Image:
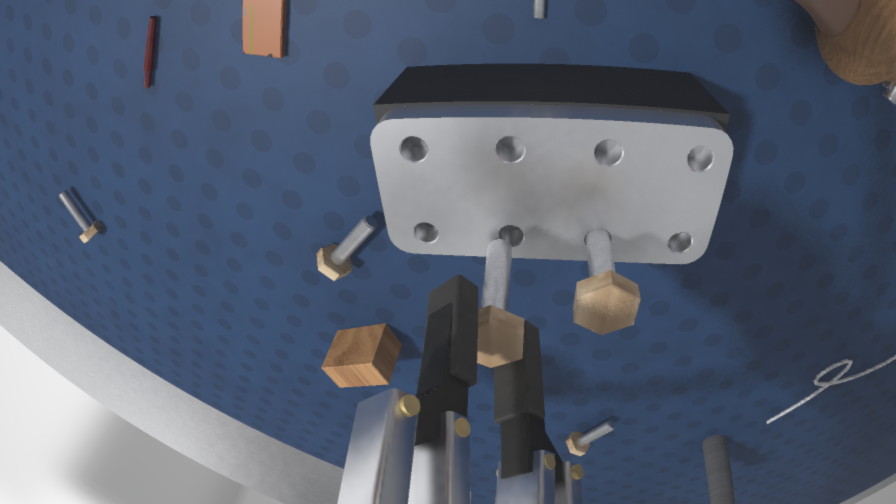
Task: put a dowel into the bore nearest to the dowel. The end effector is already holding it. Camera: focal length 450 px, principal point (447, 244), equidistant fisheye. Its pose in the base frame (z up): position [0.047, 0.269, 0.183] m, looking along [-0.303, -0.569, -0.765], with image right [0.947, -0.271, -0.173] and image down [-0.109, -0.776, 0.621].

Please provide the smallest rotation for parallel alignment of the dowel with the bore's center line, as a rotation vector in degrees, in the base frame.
[-2, -1, 0]
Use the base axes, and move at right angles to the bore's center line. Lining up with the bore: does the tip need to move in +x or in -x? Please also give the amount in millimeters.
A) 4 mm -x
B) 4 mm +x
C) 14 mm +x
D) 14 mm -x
B
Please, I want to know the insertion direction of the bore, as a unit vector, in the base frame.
[0.00, 0.00, -1.00]
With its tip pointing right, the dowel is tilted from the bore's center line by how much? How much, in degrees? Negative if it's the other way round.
-1
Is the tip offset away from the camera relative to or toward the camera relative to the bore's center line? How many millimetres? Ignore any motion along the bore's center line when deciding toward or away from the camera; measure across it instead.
4 mm away
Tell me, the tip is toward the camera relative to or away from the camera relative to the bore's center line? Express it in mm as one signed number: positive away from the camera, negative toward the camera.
4
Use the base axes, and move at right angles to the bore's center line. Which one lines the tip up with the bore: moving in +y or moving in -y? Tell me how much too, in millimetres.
3 mm +y
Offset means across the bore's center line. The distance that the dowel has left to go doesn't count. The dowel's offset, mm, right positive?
-3 mm
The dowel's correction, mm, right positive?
3 mm
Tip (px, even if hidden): (500, 246)
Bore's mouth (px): (510, 236)
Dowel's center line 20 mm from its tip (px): (496, 285)
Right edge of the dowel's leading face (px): (509, 247)
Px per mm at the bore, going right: 2.7
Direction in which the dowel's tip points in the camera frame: [0.15, -0.64, 0.75]
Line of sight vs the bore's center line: 38°
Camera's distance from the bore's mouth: 16.4 cm
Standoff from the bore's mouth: 2 mm
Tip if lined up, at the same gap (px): (510, 239)
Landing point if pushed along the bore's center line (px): (500, 243)
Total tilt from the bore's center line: 2°
